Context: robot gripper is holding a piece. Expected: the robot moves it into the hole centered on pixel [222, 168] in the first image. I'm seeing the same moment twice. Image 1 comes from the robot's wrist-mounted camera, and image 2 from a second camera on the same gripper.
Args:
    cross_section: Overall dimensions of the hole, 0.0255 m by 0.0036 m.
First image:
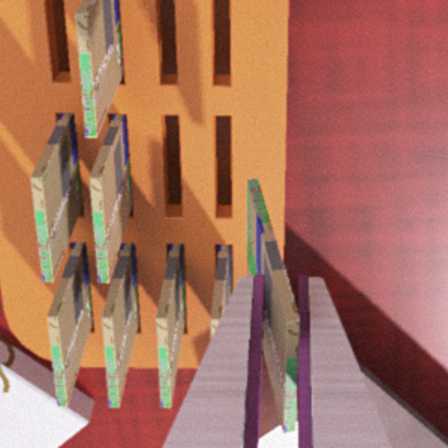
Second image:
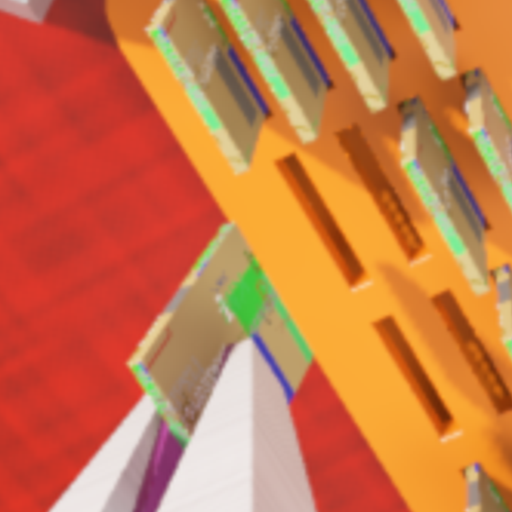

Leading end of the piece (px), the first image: [252, 229]
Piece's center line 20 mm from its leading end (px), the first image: [274, 315]
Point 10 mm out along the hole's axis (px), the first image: [218, 200]
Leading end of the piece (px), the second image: [270, 289]
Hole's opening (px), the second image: [323, 222]
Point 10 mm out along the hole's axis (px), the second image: [318, 255]
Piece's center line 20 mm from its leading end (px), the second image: [219, 376]
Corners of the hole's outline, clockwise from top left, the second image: [273, 162], [294, 152], [371, 281], [351, 290]
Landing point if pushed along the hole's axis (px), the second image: [281, 234]
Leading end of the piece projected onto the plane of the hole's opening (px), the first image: [255, 173]
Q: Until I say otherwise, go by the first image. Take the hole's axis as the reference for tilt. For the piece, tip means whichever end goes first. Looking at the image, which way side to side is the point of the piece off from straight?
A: Left
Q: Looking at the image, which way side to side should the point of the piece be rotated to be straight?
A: Right
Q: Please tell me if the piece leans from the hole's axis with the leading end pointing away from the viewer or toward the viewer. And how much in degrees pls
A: Toward, 1 degree
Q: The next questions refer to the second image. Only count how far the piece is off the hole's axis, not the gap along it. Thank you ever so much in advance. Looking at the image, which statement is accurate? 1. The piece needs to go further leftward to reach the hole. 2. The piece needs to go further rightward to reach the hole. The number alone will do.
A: 2
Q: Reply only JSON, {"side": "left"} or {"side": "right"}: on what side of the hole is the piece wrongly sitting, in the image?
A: {"side": "left"}
